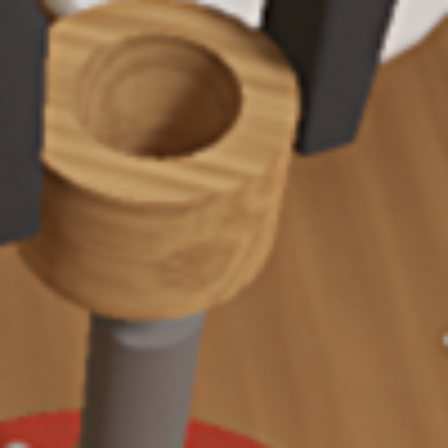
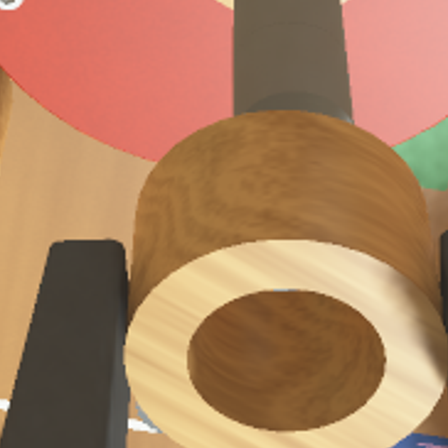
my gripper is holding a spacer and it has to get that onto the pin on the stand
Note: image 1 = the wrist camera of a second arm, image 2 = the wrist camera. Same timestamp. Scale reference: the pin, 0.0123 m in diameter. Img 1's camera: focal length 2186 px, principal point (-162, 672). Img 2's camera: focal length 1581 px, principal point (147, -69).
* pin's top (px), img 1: (148, 303)
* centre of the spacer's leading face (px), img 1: (141, 219)
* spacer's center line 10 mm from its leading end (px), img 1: (149, 150)
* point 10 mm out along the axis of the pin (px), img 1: (156, 240)
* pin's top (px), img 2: (294, 140)
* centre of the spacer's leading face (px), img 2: (280, 224)
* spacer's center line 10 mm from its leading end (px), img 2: (283, 300)
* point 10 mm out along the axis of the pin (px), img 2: (297, 205)
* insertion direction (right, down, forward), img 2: [0.05, -0.51, 0.86]
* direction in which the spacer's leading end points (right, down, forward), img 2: [0.05, -0.51, 0.86]
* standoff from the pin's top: 13.3 mm
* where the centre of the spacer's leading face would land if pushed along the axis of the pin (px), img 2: (277, 136)
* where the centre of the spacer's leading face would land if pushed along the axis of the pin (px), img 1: (131, 303)
